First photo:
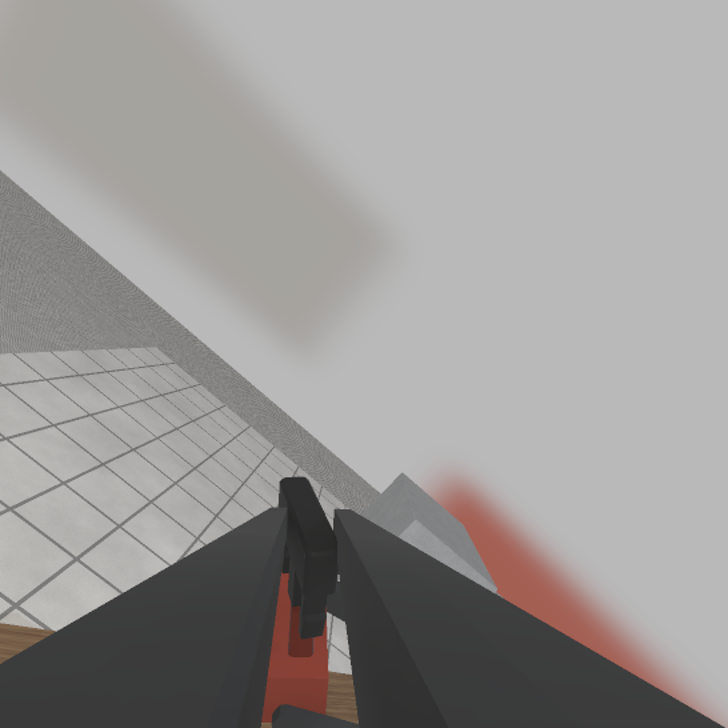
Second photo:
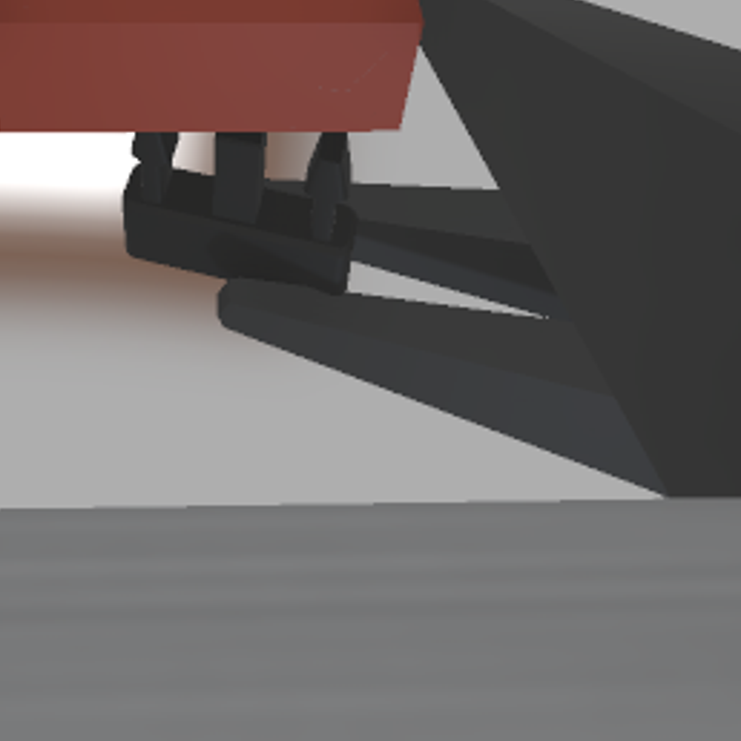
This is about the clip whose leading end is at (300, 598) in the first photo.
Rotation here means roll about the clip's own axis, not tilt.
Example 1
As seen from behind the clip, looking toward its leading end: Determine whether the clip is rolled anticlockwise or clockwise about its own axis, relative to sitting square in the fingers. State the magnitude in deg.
15.2° anticlockwise

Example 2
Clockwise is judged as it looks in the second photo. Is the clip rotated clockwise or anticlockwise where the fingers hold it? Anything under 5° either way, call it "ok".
Clockwise
